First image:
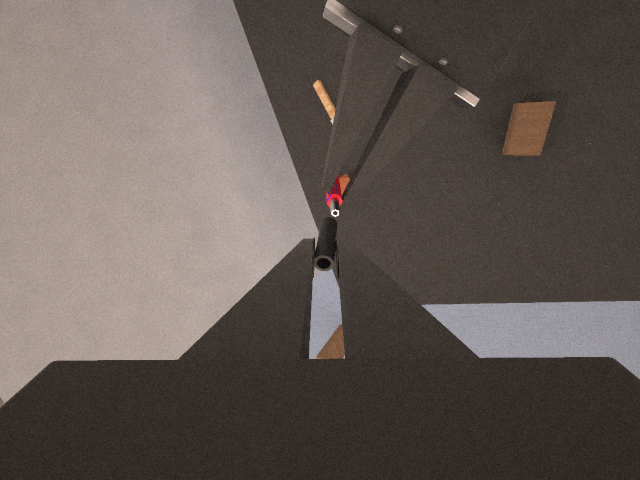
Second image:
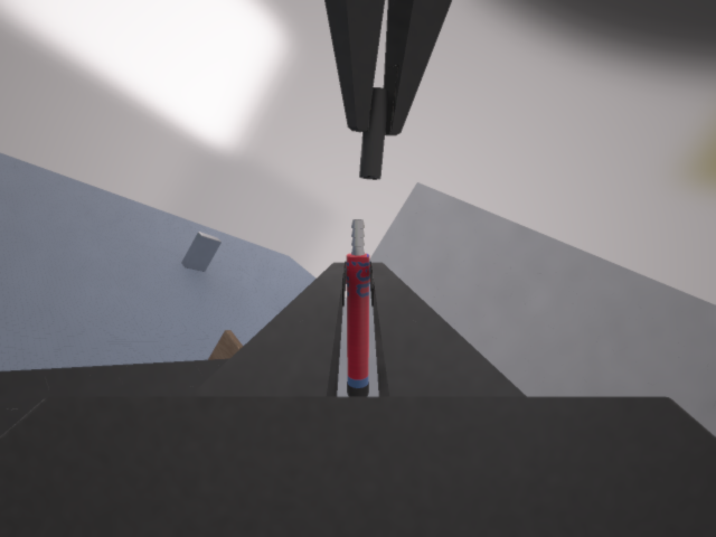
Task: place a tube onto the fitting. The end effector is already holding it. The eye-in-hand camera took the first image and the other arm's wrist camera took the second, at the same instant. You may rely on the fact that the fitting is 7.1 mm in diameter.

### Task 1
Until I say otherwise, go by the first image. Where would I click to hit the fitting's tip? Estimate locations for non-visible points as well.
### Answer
(335, 213)

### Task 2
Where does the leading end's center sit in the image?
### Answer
(329, 224)

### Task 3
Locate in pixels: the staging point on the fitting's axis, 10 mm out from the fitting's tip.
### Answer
(335, 220)

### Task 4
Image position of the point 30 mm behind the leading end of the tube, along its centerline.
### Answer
(325, 252)

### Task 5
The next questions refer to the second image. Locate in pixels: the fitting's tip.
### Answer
(358, 219)

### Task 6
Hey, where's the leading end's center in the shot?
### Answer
(369, 178)

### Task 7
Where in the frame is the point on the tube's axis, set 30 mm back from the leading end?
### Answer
(375, 113)

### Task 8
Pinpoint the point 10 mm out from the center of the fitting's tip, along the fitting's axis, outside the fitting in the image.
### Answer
(358, 199)

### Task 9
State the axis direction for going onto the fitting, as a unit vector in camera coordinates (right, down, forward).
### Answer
[0.00, 0.98, 0.21]

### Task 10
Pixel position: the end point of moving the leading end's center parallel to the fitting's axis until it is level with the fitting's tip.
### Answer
(369, 219)

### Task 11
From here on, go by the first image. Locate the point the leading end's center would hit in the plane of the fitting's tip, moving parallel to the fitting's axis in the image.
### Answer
(328, 209)

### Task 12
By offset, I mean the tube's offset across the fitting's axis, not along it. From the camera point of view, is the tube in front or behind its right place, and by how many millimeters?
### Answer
In front, 4 mm

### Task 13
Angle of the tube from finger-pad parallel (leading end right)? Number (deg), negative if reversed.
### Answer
5

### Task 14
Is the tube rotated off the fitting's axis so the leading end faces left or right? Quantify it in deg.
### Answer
Right, 5°

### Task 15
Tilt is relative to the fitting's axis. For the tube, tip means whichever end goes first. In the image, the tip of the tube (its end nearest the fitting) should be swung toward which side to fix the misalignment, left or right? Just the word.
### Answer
left
